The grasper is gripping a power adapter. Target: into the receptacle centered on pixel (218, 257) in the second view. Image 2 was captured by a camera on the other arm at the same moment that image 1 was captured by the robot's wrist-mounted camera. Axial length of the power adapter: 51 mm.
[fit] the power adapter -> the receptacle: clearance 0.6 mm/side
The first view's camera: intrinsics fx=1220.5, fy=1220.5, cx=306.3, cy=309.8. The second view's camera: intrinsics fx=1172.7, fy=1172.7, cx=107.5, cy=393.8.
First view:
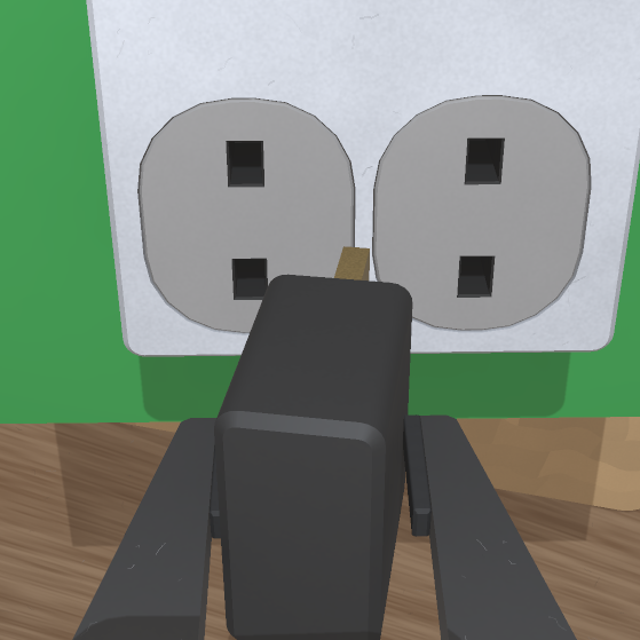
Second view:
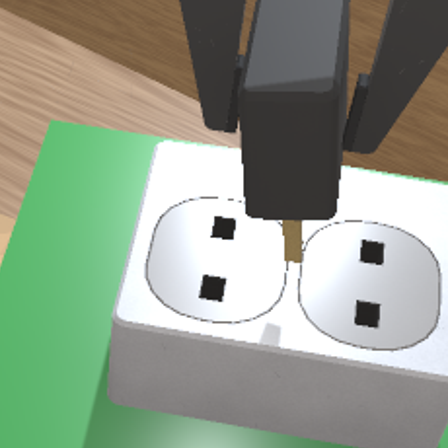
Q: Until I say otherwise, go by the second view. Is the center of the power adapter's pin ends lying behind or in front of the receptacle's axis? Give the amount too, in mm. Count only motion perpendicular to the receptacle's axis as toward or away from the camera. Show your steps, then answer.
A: The second view: tip at [297, 222], receptacle at [218, 257]
The first view: tip at [356, 325], receptacle at [247, 223]
Let g be the gap along the axis, d the offset away from the second view's camera, and s the offset to the right in the second view
s ≈ 17.6 mm
In the second view it looks 11.1 mm out along the axis: 0.7 g + 0.71 d - 0.03 s = 11.1
In the first view it looks 14.5 mm out along the axis: 0.47 g - 0.88 d - 0.07 s = 14.5
Solving: g = 22.5 mm, d = -5.8 mm
=> in front, 5.8 mm

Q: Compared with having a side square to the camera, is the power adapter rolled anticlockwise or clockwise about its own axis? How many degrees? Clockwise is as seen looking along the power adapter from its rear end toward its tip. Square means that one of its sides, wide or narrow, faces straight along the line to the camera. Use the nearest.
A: clockwise, 6°
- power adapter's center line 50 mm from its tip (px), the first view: [300, 544]
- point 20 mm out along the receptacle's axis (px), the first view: [243, 284]
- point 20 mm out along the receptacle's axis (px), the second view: [227, 200]
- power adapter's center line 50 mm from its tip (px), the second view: [295, 42]
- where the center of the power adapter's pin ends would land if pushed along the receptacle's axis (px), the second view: [283, 285]
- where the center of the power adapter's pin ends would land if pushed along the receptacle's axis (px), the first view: [350, 254]
